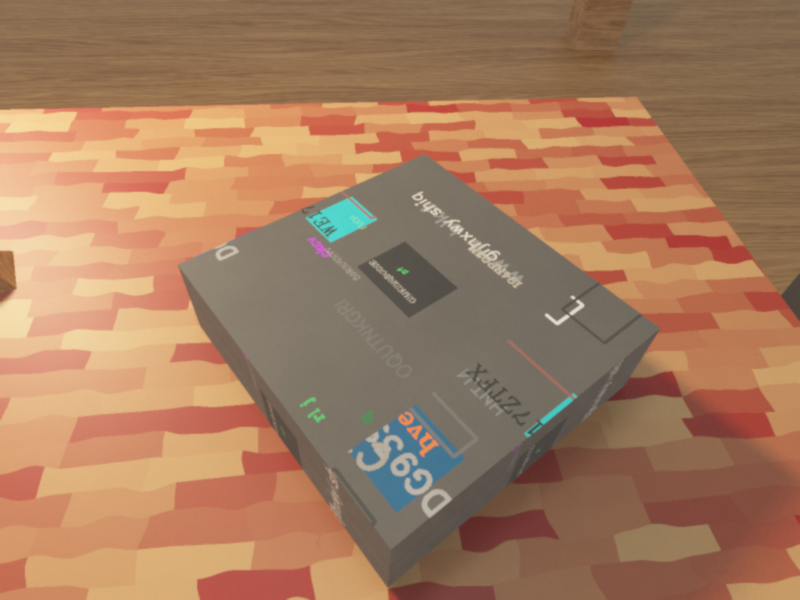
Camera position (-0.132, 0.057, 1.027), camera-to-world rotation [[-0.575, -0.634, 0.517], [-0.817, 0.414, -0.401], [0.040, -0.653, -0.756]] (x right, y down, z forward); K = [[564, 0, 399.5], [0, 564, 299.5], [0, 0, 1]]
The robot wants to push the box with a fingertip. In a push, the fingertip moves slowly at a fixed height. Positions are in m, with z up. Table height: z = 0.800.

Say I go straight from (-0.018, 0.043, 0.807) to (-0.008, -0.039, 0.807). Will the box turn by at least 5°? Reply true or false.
false
